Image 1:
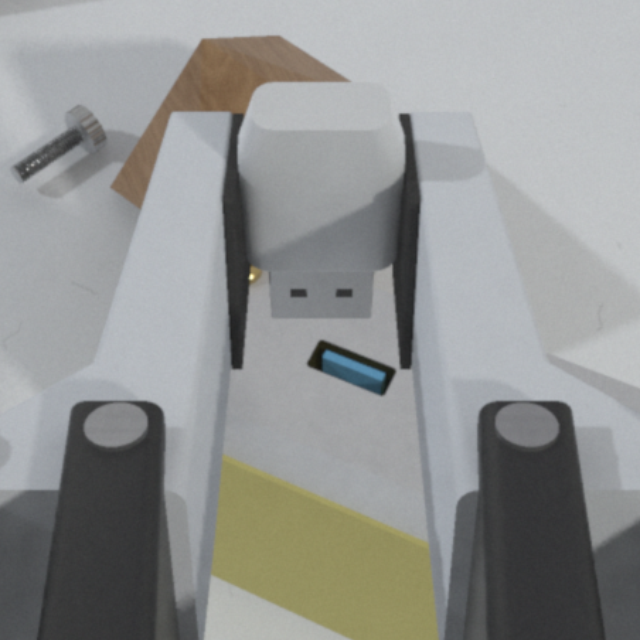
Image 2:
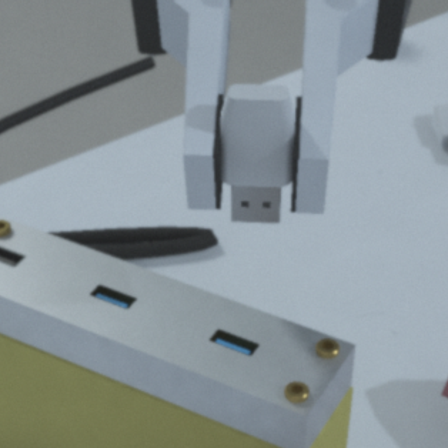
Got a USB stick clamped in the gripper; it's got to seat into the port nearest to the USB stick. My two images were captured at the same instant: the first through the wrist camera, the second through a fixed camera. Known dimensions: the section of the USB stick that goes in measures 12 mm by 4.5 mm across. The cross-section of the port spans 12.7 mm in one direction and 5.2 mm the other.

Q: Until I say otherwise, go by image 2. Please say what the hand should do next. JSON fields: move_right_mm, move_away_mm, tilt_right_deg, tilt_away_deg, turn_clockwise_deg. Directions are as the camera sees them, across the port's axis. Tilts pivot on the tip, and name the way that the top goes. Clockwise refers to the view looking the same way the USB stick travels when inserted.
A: {"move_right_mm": -4.9, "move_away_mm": -10.0, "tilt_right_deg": 0, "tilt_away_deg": 0, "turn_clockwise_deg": 25}
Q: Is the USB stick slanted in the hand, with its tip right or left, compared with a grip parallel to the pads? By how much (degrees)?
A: 0.0 degrees
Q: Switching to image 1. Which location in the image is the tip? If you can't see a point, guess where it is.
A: (321, 303)
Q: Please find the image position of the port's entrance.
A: (351, 367)
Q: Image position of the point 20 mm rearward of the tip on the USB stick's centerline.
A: (321, 201)
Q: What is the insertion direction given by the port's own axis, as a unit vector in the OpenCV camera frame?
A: [0.00, 0.60, 0.80]
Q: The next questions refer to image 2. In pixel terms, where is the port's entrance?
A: (234, 342)
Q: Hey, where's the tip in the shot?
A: (255, 217)
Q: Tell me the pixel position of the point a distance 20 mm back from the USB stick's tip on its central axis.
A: (257, 149)
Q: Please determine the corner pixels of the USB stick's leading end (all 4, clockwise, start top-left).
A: (232, 211), (280, 212), (279, 224), (230, 222)
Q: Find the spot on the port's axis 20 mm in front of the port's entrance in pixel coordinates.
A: (234, 284)
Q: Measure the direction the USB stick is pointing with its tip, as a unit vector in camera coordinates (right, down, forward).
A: [0.03, 0.69, 0.72]
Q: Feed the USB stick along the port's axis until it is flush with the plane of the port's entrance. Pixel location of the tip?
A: (253, 316)
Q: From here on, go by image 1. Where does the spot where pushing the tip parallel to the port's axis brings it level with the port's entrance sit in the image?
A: (321, 430)
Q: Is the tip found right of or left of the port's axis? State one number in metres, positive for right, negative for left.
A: -0.0042
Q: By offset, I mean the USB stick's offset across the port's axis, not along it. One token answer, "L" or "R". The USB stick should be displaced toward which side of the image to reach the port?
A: R
